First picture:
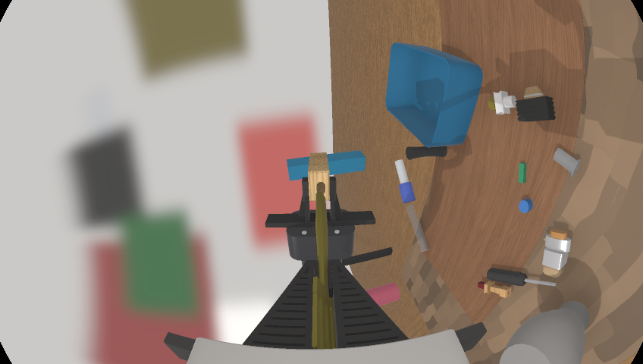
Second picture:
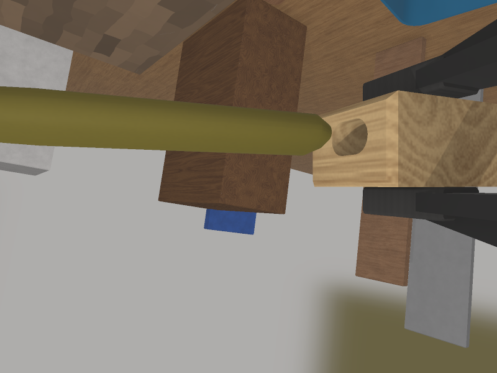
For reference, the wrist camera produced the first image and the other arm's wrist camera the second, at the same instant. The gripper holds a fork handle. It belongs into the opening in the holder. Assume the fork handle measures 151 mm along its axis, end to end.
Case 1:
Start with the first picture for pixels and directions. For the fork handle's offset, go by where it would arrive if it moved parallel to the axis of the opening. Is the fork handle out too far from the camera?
Yes
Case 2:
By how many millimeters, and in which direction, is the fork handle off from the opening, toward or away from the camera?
2.7 mm away from the camera
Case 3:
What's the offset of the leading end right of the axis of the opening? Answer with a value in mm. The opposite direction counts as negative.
-0.5
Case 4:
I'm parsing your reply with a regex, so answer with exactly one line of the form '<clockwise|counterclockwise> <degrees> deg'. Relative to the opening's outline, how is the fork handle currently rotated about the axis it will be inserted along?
counterclockwise 25.4 deg
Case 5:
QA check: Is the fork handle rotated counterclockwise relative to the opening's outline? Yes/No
Yes
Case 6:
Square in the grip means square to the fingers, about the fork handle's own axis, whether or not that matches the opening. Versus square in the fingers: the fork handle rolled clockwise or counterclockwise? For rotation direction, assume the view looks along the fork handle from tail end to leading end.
Counterclockwise
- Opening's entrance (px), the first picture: [321, 188]
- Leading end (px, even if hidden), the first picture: [320, 194]
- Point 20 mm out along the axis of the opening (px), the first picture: [321, 197]
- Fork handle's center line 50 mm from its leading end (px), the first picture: [321, 223]
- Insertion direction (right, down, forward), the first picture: [-0.02, -0.36, 0.93]
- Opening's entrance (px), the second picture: [348, 137]
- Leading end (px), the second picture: [323, 136]
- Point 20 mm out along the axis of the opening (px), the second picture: [275, 133]
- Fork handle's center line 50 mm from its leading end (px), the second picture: [80, 120]
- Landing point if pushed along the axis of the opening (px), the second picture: [355, 138]
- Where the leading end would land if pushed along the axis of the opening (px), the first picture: [320, 190]
